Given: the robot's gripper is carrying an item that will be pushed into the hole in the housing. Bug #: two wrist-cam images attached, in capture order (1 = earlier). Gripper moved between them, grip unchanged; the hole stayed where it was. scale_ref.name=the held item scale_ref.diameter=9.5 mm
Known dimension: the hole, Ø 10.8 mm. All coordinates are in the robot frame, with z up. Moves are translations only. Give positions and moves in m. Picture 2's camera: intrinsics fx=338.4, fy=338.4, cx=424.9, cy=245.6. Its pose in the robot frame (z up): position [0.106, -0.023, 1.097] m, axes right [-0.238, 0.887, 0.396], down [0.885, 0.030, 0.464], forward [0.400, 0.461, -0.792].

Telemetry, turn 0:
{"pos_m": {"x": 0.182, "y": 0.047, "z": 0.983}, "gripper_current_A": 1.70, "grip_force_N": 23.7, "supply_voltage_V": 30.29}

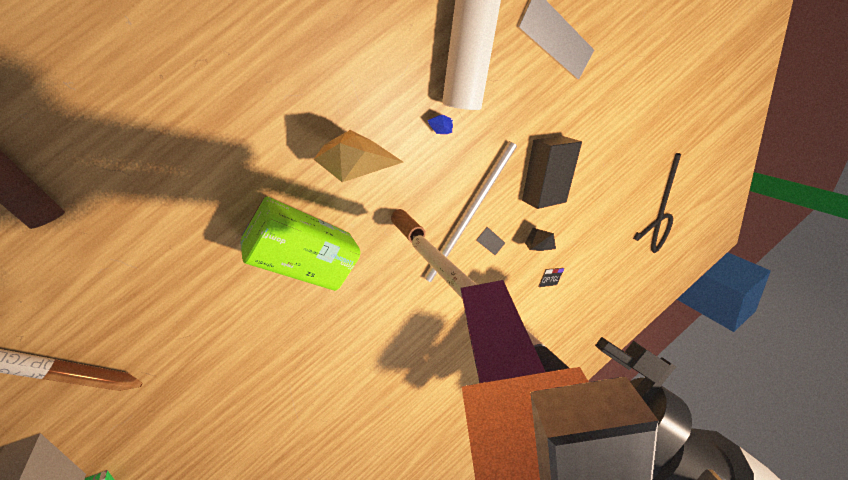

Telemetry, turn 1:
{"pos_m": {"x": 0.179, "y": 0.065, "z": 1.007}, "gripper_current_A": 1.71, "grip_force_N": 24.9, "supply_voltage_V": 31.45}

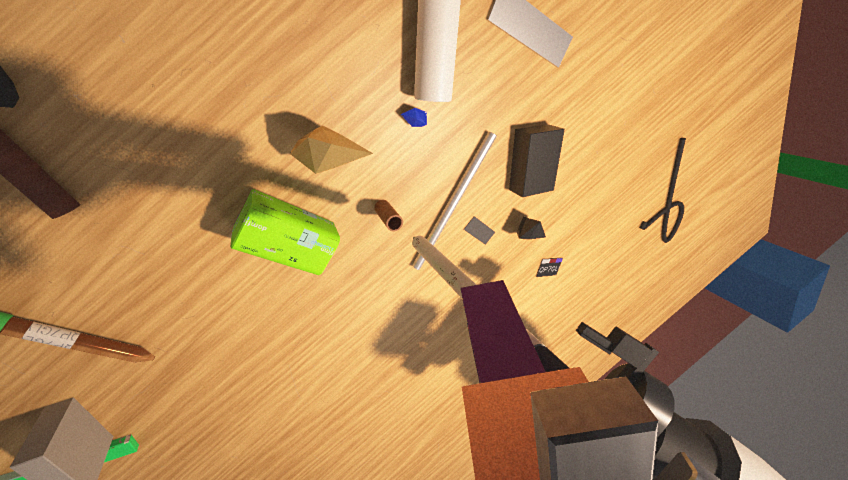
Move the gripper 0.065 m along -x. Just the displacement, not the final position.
{"x": -0.065, "y": 0.000, "z": 0.000}

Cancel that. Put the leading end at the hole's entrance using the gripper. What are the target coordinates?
{"x": 0.182, "y": 0.063, "z": 0.977}

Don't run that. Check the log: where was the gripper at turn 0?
{"x": 0.182, "y": 0.047, "z": 0.983}
